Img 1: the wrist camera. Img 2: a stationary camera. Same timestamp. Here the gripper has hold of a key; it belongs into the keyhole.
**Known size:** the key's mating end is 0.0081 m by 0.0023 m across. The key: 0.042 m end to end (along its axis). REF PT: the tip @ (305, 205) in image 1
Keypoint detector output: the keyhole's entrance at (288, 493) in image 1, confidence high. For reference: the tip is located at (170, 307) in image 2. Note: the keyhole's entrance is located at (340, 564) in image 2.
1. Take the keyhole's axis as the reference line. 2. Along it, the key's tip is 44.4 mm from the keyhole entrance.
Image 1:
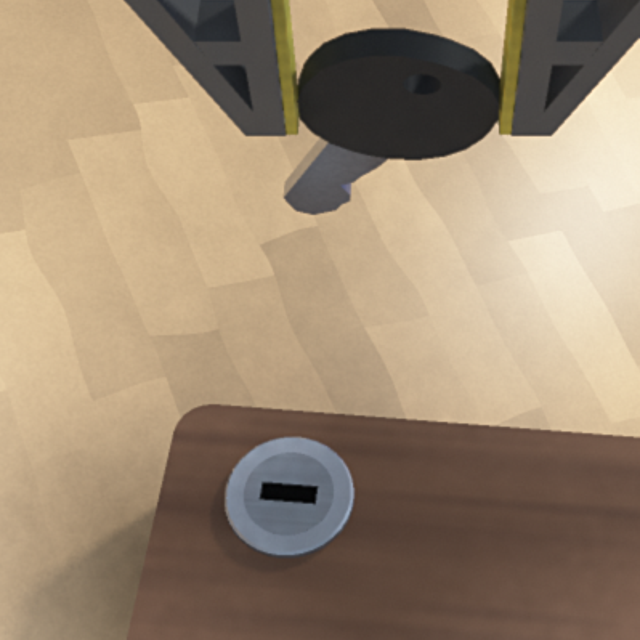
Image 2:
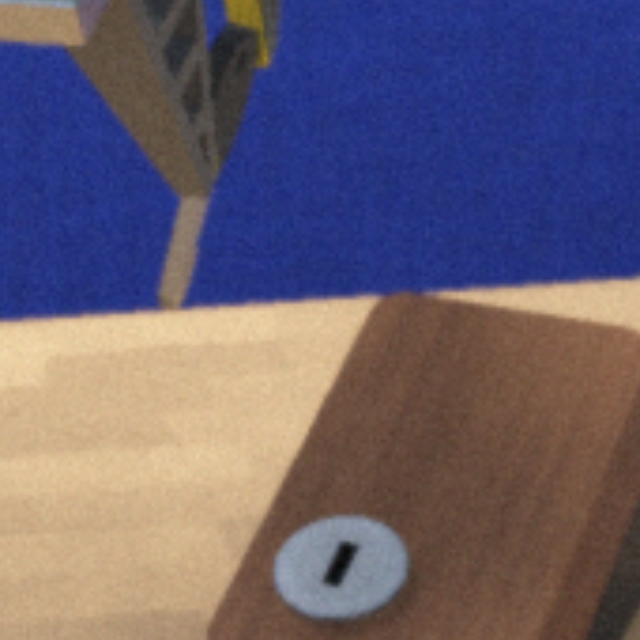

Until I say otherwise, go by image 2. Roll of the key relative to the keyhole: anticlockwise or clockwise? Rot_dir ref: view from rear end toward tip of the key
Anticlockwise
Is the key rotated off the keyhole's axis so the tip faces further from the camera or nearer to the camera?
Nearer
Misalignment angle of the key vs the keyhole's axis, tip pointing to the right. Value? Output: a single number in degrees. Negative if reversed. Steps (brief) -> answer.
Tip at (170, 307)
30 mm back along its center line: (217, 110)
If it were straight, that would be at (135, 141)
The difference has a component of 86.1 px to the right
At about 7.39 px/mm, that's 86.1 / 7.39 = 11.7 mm
Its rear end leans asin(11.7 / 30) = 23° that way, so its tip points to the left
Answer: -23
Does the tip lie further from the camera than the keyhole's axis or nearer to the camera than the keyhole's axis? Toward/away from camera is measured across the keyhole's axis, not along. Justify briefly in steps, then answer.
Image 2: tip at (170, 307), keyhole at (340, 564)
Image 1: tip at (305, 205), keyhole at (288, 493)
Let g be the gap along the axis, d the offset away from image 2's camera, and s the offset to the right in image 2
s ≈ -17.2 mm
In image 2 it looks 39.4 mm out along the axis: 0.68 g + 0.73 d + 0.02 s = 39.4
In image 1 it looks 9.1 mm across the axis (right is positive): 0.98 d + 0.2 s = 9.1
Solving: g = 44.7 mm, d = 12.8 mm
Answer: Further
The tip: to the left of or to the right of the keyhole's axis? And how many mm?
Left, 17.2 mm
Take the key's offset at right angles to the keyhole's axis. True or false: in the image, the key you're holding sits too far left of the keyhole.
True
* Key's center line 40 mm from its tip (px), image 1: (433, 59)
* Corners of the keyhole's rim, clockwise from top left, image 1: (262, 481), (318, 486), (315, 504), (259, 499)
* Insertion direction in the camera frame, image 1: [0.00, 0.57, 0.82]
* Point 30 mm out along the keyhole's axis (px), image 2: (315, 419)
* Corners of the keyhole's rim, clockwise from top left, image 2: (341, 541), (360, 544), (339, 588), (320, 584)
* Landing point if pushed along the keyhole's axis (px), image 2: (215, 525)
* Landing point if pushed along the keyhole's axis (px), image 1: (323, 377)
